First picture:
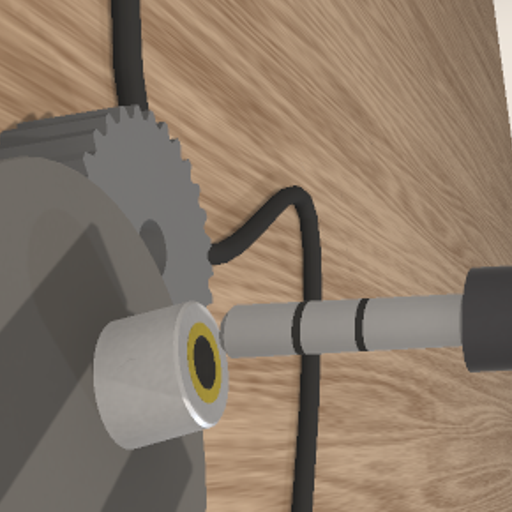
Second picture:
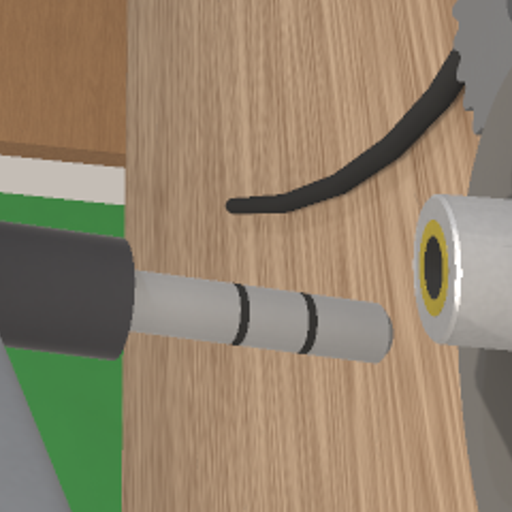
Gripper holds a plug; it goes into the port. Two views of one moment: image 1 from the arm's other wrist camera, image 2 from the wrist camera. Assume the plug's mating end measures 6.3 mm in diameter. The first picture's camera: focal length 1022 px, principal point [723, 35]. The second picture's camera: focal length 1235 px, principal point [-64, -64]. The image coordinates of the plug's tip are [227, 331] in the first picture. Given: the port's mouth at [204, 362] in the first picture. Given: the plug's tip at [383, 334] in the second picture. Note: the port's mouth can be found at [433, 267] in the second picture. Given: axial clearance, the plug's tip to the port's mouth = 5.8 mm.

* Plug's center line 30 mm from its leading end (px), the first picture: [472, 319]

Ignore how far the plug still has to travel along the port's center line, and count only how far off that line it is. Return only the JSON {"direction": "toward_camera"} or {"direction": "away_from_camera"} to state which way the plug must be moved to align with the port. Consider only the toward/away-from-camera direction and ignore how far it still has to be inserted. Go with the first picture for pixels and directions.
{"direction": "away_from_camera"}
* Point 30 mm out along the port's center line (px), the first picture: [438, 299]
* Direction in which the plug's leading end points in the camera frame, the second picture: [0.98, 0.16, 0.10]

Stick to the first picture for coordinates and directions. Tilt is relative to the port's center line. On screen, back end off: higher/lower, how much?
Lower, 12°

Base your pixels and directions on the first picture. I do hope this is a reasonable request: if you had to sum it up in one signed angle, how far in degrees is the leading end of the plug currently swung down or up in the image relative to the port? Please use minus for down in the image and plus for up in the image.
+12°
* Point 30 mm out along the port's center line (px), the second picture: [159, 244]
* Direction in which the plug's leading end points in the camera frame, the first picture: [-1.00, 0.04, -0.04]
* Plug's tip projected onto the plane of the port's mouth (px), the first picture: [178, 344]
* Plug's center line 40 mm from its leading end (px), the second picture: [25, 286]
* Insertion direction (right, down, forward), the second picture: [0.99, 0.06, -0.10]
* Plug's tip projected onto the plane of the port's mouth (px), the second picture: [437, 338]

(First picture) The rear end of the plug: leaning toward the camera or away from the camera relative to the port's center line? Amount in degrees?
Toward, 4°

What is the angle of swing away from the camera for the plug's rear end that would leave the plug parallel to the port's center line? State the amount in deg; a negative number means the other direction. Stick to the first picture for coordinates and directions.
4

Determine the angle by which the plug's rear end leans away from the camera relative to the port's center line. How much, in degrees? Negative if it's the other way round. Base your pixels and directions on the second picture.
-13

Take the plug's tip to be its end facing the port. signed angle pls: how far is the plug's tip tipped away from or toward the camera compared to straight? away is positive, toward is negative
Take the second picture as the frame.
+13°
